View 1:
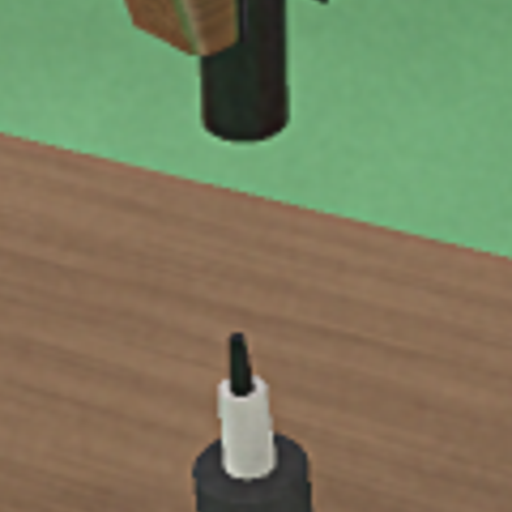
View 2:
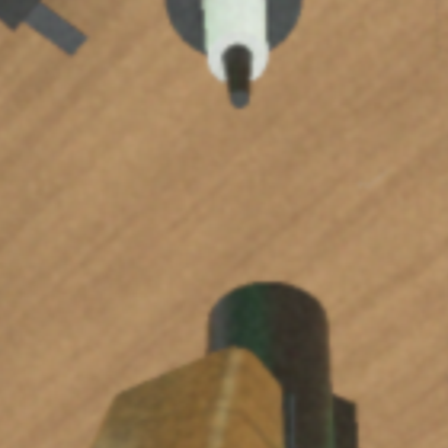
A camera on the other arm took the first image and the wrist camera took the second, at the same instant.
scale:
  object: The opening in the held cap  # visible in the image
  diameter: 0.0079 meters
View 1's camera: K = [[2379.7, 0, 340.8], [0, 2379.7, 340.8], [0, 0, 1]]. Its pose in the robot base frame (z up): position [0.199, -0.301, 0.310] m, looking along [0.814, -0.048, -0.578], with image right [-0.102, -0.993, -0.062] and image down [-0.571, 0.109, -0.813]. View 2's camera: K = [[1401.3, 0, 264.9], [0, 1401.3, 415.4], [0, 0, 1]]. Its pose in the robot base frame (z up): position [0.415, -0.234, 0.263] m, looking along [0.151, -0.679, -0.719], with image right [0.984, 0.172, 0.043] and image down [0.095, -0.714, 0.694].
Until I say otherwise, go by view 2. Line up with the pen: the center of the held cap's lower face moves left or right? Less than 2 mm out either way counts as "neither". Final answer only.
neither
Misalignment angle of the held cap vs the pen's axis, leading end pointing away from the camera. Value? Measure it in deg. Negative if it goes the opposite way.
-2
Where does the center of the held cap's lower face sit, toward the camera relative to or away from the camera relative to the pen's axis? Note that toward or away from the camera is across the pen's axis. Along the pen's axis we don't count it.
away
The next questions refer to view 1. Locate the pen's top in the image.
(236, 337)
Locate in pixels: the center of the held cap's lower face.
(245, 120)
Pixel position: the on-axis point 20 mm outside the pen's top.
(221, 193)
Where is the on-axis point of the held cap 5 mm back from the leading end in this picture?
(244, 82)
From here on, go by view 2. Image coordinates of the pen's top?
(239, 99)
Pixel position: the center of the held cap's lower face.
(267, 324)
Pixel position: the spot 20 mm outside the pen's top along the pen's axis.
(247, 227)
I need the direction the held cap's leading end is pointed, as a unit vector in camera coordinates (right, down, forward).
[0.00, -0.73, 0.69]
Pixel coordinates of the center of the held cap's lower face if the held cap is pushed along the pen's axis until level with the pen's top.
(254, 135)
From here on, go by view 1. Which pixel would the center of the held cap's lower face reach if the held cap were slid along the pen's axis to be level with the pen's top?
(265, 324)
